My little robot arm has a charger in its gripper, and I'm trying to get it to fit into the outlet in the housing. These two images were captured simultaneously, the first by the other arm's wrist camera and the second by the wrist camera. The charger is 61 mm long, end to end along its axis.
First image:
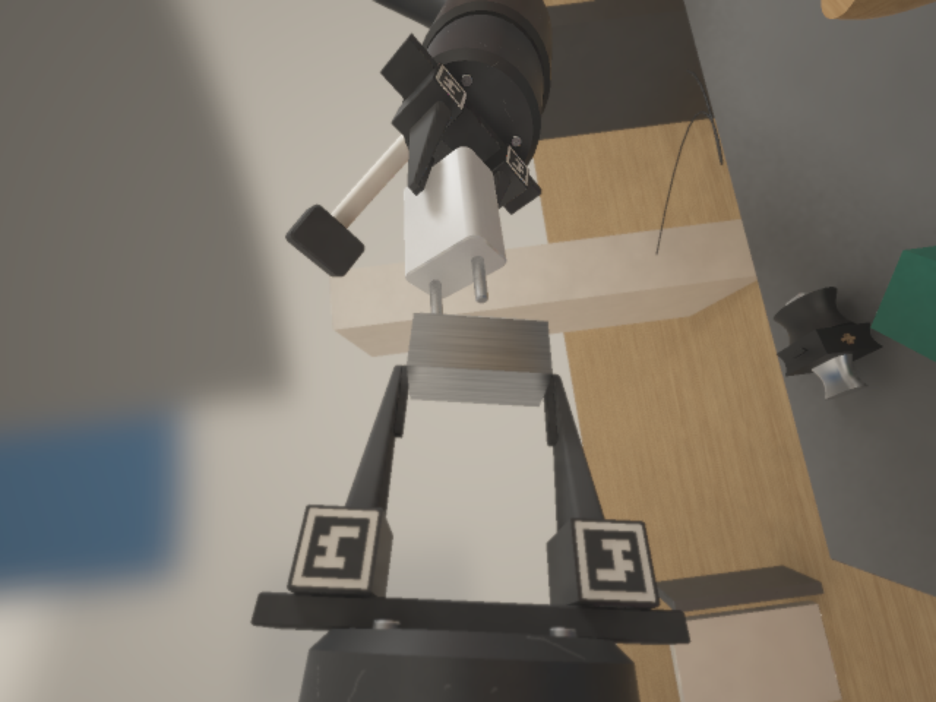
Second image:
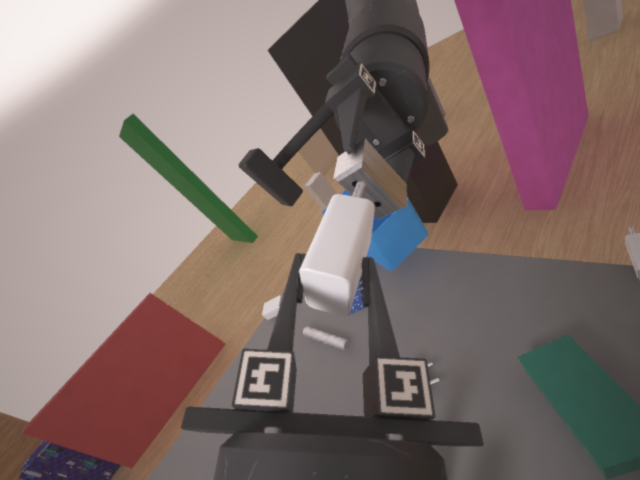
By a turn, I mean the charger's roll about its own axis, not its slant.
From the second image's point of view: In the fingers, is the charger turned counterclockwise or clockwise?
Counterclockwise

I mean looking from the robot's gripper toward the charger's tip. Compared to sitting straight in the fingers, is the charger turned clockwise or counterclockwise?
Counterclockwise

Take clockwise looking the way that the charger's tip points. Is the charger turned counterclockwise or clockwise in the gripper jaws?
Counterclockwise

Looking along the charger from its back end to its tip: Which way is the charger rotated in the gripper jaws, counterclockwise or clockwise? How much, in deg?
Counterclockwise, 5.7 deg
